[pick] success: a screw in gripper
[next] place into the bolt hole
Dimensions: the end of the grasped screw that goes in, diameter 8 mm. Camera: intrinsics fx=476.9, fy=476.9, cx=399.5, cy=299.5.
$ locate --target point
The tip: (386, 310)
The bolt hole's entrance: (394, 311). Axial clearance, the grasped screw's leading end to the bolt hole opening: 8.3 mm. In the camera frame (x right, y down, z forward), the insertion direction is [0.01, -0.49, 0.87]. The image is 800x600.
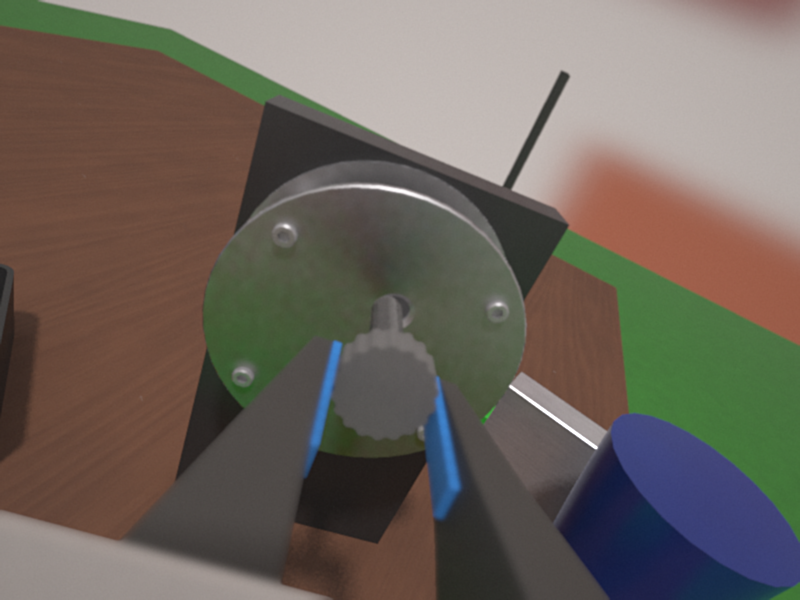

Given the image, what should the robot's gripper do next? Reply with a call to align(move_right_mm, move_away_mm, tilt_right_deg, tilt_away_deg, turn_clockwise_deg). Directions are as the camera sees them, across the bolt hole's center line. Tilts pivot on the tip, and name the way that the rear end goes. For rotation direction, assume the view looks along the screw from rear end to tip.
align(2.1, 5.3, -1, 9, 0)
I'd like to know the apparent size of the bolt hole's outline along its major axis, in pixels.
31 px
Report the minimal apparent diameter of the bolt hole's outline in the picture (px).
27 px
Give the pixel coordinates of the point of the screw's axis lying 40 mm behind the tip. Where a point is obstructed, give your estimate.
(385, 389)
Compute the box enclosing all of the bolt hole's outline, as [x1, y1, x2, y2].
[378, 298, 409, 325]
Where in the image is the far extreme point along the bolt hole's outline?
(393, 325)
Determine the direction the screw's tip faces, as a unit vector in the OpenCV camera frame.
[-0.02, -0.34, 0.94]
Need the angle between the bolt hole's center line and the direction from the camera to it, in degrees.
31°
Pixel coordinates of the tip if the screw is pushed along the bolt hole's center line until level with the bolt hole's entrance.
(387, 294)
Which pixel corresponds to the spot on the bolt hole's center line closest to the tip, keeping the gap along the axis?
(393, 327)
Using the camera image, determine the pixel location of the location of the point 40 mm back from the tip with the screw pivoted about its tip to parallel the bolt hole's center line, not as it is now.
(378, 418)
